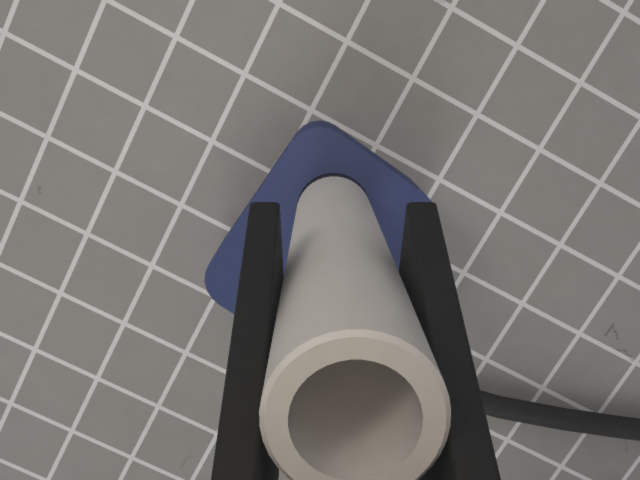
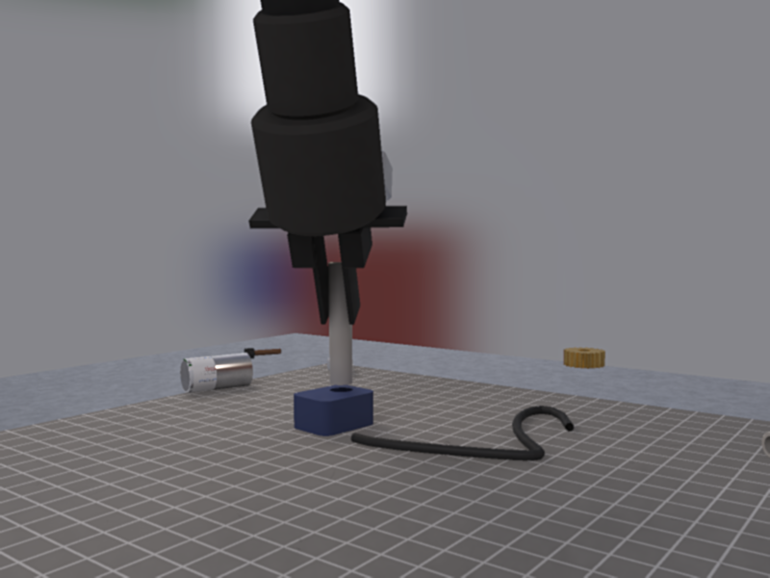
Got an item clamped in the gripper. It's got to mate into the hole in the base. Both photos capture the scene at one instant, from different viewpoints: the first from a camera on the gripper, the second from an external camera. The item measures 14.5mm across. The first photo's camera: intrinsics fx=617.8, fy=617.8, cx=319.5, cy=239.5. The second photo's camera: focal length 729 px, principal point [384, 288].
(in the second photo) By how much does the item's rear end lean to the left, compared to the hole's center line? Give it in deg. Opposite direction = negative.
0

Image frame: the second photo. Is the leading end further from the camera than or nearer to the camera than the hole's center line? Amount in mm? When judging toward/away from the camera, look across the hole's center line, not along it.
0.0 mm

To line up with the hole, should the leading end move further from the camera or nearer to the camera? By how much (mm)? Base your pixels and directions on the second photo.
0.0 mm

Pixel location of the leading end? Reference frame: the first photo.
[333, 213]

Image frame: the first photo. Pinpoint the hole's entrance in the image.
[333, 209]

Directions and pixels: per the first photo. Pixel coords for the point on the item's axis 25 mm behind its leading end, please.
[337, 246]

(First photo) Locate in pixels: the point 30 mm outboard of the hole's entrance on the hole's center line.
[337, 247]

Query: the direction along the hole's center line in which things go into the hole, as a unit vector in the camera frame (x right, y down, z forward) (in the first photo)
[0.00, -0.25, 0.97]

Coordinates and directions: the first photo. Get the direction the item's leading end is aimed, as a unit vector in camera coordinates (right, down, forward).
[0.00, -0.25, 0.97]

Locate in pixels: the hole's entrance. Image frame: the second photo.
[341, 389]

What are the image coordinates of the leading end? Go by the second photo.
[341, 382]

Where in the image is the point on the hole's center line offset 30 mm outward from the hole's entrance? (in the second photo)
[340, 342]

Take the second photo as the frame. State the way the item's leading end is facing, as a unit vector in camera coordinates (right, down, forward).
[0.01, 1.00, 0.07]

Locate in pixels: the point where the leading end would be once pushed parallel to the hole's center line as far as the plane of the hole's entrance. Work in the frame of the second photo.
[341, 389]

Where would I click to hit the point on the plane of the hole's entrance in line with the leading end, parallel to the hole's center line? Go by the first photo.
[333, 208]
